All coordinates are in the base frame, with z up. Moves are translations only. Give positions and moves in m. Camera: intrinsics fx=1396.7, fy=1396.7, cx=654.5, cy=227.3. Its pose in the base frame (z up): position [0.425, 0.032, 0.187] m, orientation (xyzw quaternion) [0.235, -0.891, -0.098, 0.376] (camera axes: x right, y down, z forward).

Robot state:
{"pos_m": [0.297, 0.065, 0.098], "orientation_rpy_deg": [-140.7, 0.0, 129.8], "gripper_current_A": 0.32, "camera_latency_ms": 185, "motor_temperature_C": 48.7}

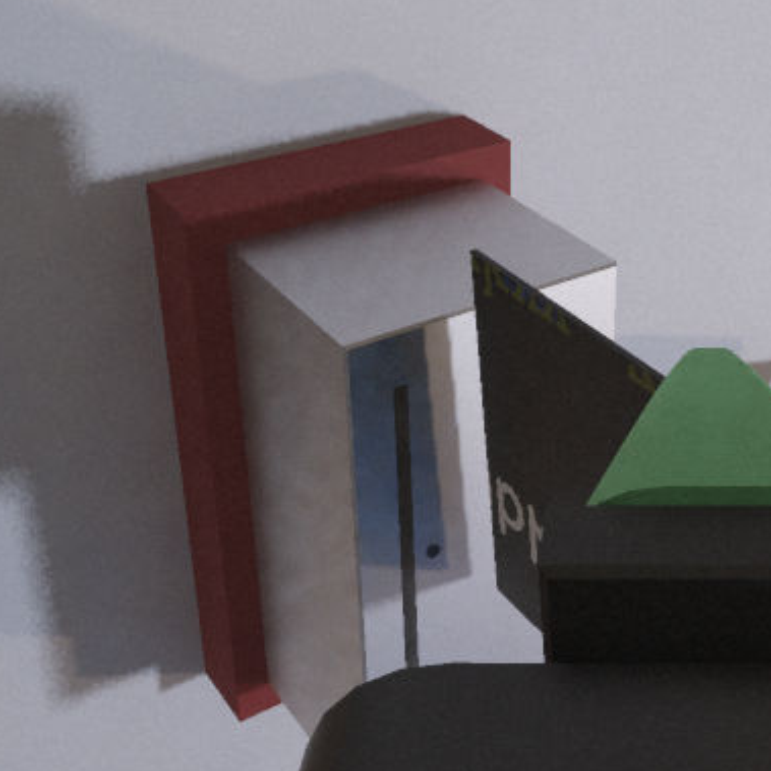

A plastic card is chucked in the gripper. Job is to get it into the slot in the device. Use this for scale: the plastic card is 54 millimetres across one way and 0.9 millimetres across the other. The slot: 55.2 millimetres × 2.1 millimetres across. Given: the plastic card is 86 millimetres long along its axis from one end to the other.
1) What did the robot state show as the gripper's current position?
[0.297, 0.065, 0.098]

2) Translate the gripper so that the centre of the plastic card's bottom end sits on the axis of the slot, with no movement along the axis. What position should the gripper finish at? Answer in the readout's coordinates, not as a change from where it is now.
[0.294, 0.087, 0.098]
